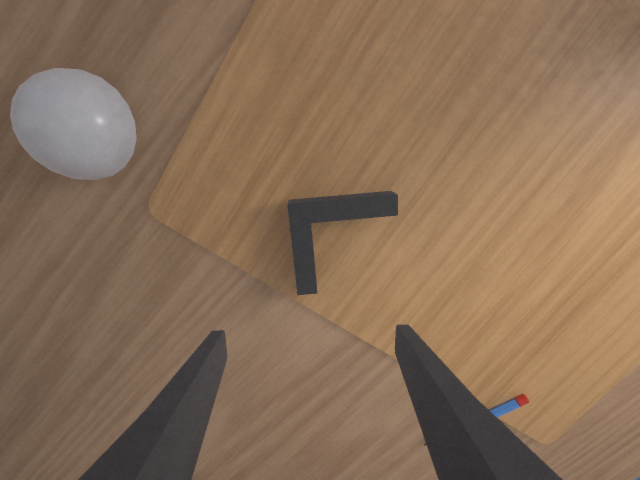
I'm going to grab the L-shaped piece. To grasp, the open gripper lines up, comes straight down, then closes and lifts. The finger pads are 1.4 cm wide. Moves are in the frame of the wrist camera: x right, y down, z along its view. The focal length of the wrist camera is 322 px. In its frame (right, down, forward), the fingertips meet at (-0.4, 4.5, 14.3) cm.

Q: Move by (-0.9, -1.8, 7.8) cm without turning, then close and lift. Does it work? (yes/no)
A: no
